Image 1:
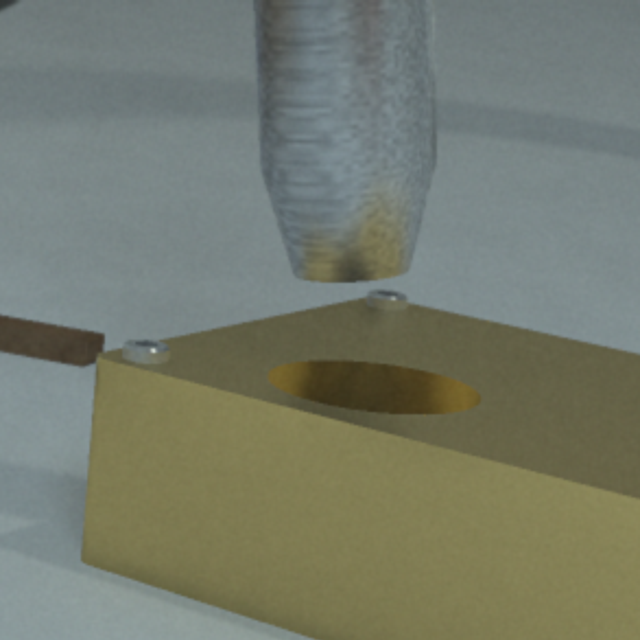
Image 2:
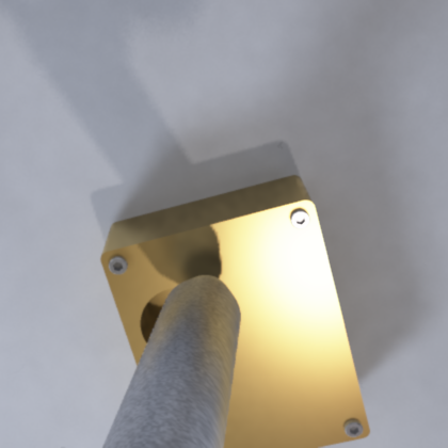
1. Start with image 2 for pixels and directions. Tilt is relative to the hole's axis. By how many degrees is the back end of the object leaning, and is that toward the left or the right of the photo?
7°, toward the left.
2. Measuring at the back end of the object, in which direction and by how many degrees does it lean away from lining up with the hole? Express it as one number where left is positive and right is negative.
+7°
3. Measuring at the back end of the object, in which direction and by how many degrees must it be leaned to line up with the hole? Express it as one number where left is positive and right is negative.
-7°
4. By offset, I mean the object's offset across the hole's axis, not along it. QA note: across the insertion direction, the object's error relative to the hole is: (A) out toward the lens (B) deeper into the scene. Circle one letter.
A
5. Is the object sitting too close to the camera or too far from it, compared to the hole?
Too close
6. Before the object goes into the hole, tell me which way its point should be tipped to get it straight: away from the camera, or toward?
Toward
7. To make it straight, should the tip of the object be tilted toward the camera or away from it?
The tip should be tilted 5° toward the camera.
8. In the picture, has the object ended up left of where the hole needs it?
No
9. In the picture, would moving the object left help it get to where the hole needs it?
Yes
